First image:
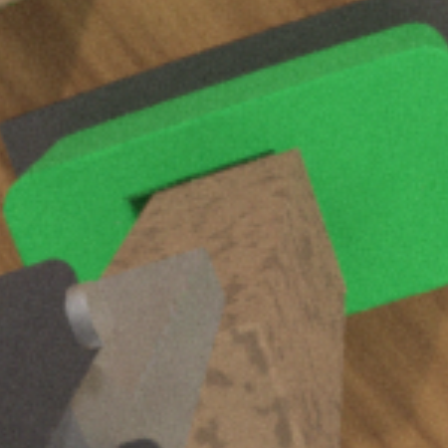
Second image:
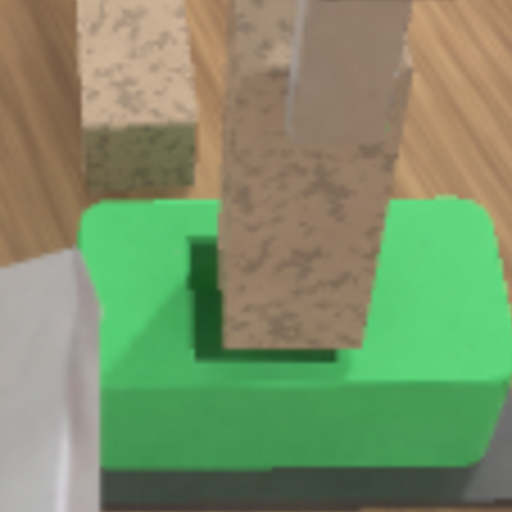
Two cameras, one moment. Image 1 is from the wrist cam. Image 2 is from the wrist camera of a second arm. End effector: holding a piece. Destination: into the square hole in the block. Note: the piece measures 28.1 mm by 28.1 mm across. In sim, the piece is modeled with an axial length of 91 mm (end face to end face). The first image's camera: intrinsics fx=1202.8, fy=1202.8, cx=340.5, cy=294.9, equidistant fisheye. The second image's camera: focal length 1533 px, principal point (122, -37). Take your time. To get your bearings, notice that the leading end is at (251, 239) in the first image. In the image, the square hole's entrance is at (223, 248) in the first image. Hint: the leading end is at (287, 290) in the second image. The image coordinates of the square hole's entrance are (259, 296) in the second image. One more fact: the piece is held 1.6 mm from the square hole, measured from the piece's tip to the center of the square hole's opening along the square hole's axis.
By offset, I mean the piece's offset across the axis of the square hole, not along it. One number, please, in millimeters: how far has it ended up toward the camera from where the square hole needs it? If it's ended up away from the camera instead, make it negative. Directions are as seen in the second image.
-1.5 mm

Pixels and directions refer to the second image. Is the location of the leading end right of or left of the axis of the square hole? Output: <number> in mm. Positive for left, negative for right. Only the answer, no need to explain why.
-5.7

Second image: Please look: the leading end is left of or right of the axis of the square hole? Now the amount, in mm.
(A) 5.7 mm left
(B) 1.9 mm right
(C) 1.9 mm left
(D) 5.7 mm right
D

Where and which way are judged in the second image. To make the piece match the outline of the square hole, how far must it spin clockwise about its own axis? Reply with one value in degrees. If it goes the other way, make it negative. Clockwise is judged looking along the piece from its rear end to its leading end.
0
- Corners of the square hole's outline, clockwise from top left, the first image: (127, 201), (270, 155), (318, 294), (179, 336)
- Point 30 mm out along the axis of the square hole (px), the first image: (205, 302)
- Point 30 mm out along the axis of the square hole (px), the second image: (267, 217)
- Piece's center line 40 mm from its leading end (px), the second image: (299, 180)
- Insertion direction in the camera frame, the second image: [0.01, 0.68, 0.73]
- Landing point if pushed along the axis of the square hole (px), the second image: (286, 294)
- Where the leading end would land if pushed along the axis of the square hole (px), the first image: (251, 236)
